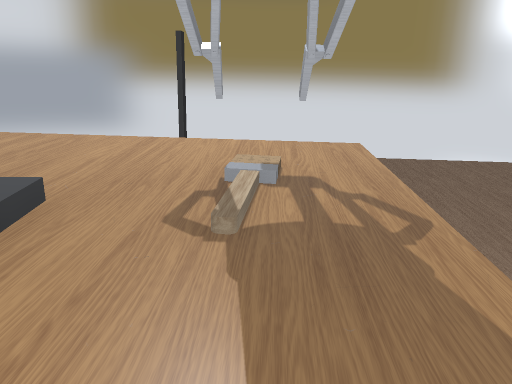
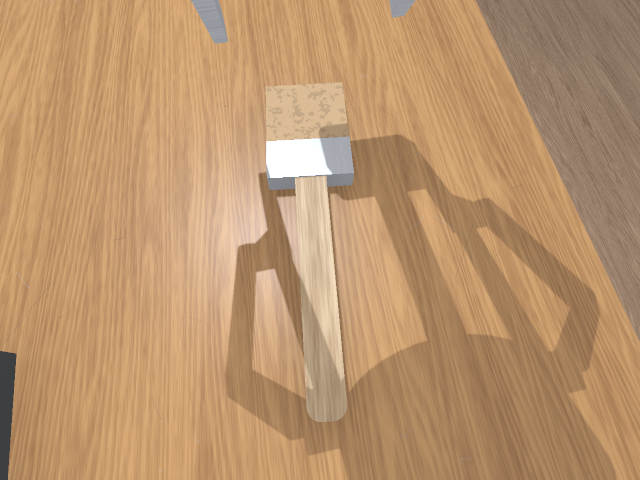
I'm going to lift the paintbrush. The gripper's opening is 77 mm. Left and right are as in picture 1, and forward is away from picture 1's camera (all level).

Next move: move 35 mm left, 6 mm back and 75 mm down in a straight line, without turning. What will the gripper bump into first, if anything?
The paintbrush
